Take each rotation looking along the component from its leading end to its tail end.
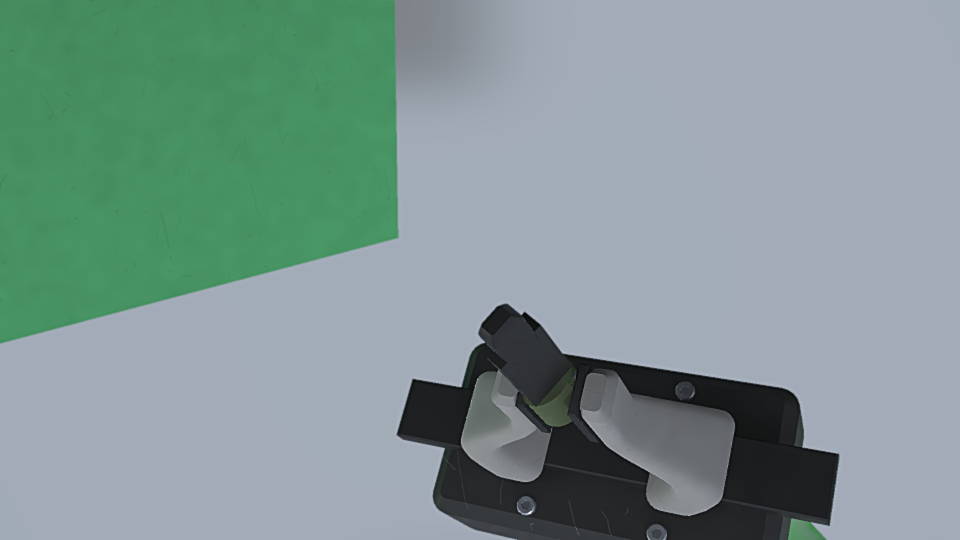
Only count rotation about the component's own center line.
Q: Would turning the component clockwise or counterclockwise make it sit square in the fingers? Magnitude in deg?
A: counterclockwise, 29°

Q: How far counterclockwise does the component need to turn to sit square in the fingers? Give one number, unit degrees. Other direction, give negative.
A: +29
